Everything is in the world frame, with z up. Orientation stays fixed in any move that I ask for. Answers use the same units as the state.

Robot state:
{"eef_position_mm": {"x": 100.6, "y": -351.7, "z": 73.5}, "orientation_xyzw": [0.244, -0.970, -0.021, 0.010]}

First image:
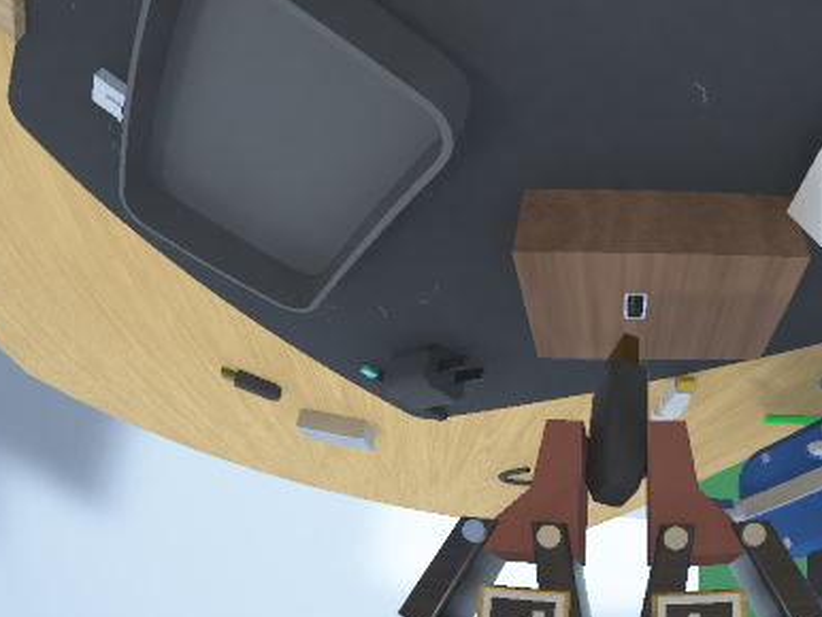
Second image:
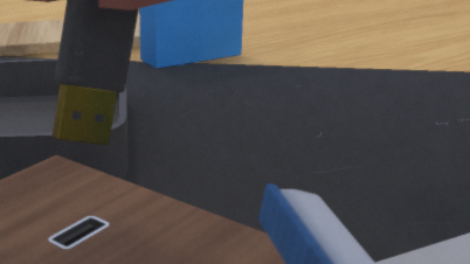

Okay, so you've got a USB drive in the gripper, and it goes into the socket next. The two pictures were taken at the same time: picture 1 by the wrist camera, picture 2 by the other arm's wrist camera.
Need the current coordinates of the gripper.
{"x": 100.6, "y": -351.7, "z": 73.5}

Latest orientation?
[0.244, -0.970, -0.021, 0.010]

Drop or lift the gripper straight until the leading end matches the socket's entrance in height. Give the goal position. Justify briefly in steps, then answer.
Now at {"x": 100.6, "y": -351.7, "z": 73.5}
Move by {"x": 0.0, "y": 0.0, "z": -18.7}
x: 100.6 + 0.0 = 100.6
y: -351.7 + 0.0 = -351.7
z: 73.5 - 18.7 = 54.8
Final answer: {"x": 100.6, "y": -351.7, "z": 54.8}

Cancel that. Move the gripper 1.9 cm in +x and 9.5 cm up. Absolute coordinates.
{"x": 119.6, "y": -351.7, "z": 168.5}
